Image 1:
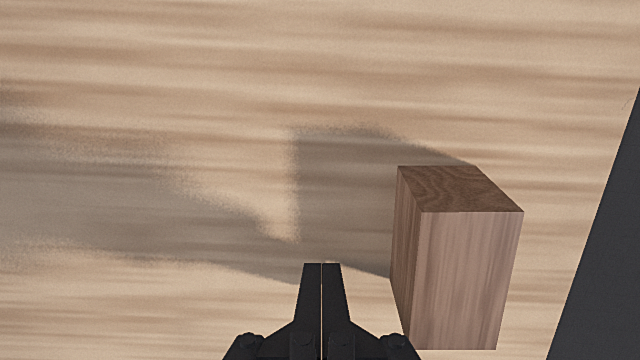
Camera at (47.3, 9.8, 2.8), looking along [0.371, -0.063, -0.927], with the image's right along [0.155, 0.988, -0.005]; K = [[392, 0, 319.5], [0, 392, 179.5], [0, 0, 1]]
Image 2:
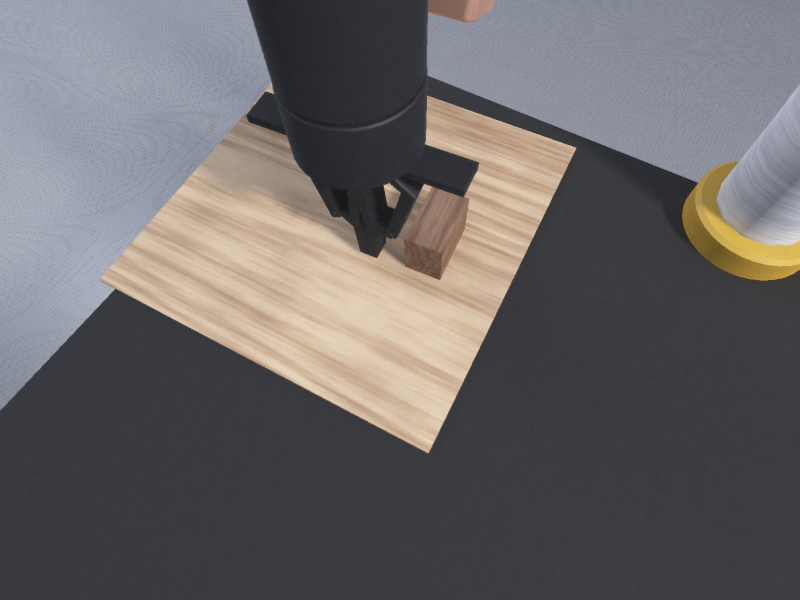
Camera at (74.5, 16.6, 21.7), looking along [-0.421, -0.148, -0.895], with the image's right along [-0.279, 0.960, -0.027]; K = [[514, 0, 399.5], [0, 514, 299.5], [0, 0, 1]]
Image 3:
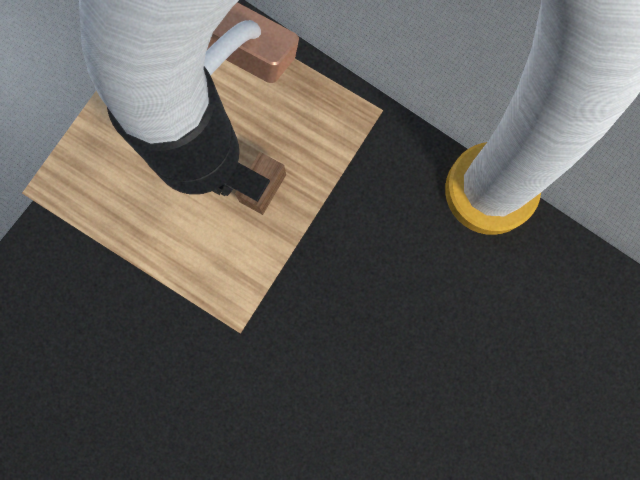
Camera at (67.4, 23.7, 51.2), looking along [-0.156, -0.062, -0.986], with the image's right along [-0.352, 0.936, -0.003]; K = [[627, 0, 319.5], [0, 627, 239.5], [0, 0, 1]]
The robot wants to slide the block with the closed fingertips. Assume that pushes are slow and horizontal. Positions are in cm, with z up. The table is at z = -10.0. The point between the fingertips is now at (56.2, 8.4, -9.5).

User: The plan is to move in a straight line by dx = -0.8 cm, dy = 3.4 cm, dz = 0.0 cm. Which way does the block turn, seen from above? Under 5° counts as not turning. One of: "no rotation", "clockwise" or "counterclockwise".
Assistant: counterclockwise

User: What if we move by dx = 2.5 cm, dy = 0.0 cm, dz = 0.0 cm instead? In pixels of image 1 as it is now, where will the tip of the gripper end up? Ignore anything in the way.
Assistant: (331, 332)
